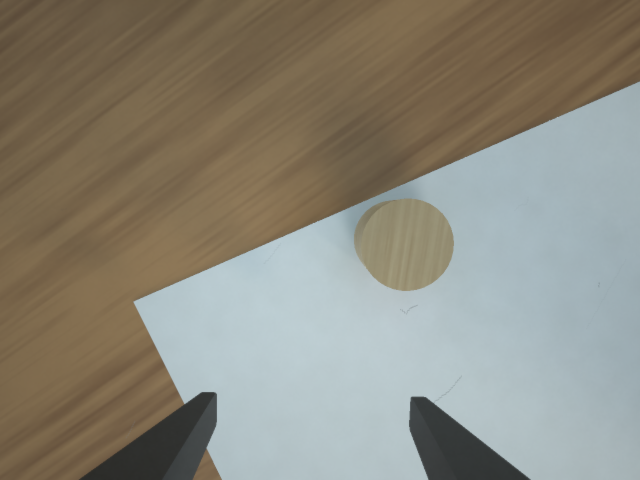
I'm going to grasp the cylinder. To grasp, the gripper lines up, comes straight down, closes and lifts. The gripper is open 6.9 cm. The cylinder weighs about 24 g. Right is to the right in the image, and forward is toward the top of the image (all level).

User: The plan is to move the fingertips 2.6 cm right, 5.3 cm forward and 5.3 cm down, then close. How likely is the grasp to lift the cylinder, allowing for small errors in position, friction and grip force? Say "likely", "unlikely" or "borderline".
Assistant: borderline

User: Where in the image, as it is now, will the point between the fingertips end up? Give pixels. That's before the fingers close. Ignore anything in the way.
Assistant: (365, 246)

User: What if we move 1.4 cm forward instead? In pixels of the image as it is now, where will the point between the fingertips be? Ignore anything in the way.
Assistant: (313, 371)

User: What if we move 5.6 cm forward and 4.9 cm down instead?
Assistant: (314, 240)

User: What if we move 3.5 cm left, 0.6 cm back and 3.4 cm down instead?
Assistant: (239, 376)

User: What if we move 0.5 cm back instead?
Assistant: (313, 422)

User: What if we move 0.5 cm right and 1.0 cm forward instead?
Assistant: (328, 383)

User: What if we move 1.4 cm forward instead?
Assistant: (313, 372)

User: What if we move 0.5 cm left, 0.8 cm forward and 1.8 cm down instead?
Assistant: (301, 363)
